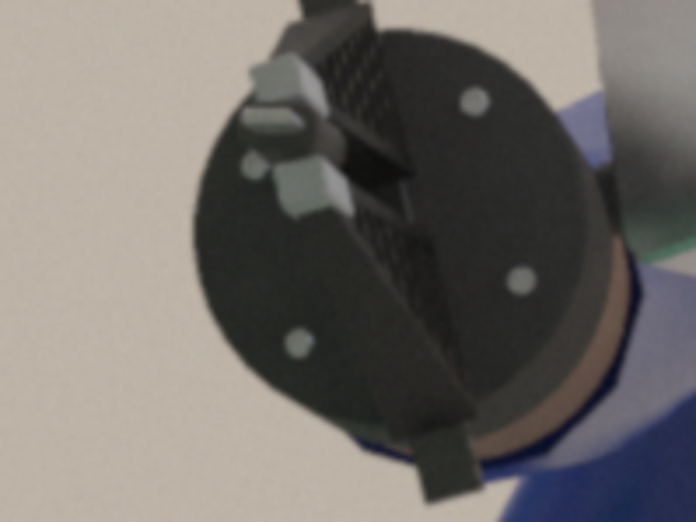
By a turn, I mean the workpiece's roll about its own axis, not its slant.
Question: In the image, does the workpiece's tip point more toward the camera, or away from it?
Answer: toward
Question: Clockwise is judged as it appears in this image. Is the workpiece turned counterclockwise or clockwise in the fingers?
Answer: clockwise
